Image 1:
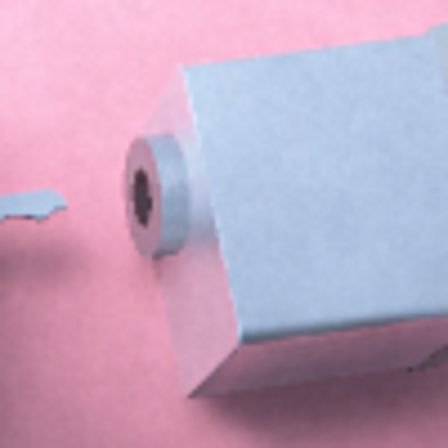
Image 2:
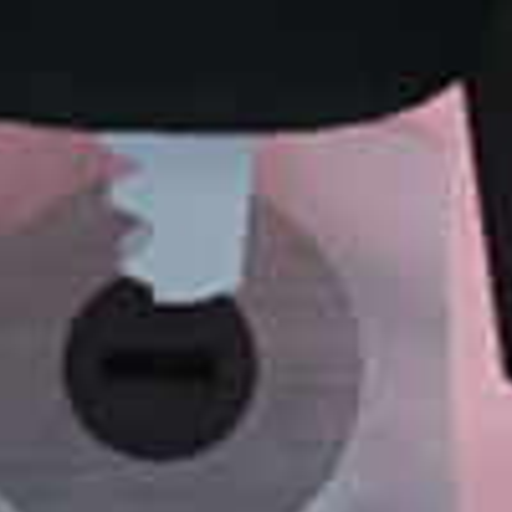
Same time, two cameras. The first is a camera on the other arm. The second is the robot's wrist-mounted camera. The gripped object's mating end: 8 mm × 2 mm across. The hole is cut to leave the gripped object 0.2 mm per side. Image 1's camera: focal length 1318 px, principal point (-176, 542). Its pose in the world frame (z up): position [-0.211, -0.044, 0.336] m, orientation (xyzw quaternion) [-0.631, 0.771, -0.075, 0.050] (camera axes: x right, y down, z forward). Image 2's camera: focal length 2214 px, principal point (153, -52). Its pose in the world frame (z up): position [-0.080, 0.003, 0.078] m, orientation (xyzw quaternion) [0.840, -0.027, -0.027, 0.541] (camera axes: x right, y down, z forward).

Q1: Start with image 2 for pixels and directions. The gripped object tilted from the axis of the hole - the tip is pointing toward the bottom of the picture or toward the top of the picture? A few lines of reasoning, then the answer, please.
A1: Tip at (174, 286)
30 mm back along its center line: (177, 108)
If it were straight, that would be at (165, 125)
The difference has a component of 16.2 px toward the top of the picture
At about 18.37 px/mm, that's 16.2 / 18.37 = 0.9 mm
Its tail end leans asin(0.9 / 30) = 2° that way, so its tip points toward the bottom of the picture
Answer: down

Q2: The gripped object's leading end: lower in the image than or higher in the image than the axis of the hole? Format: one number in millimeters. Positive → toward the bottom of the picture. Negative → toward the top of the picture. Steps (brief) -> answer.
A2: Tip at (174, 286), hole at (159, 364)
Gap along the axis ≈ 18.6 mm
Pushed straight in, it lands at (178, 358)
Its miss has a component of 5.9 px toward the top of the picture
Scale that way ≈ 13.88 px/mm
Offset = 5.9 / 13.88 = 0.4 mm
Answer: -0.4

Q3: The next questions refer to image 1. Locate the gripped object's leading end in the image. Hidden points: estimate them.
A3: (64, 203)

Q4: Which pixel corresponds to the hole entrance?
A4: (142, 197)

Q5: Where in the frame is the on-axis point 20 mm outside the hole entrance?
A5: (60, 209)

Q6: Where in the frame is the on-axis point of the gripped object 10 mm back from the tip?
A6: (23, 209)

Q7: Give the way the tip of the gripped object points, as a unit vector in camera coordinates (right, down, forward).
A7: [0.99, -0.13, 0.01]

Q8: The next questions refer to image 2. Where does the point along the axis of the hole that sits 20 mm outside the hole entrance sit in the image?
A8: (152, 286)

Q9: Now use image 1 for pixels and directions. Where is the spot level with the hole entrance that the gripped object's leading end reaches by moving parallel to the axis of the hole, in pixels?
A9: (140, 193)
